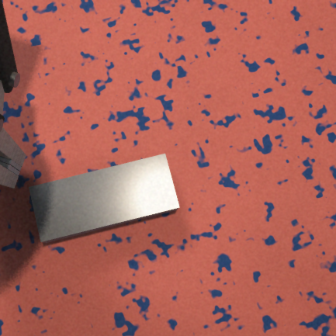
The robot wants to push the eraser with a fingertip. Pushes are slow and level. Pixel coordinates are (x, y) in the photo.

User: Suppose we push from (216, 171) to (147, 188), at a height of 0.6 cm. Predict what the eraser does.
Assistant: It slides along with almost no turn.

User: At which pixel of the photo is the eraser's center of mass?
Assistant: (104, 198)

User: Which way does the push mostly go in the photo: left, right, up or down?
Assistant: left
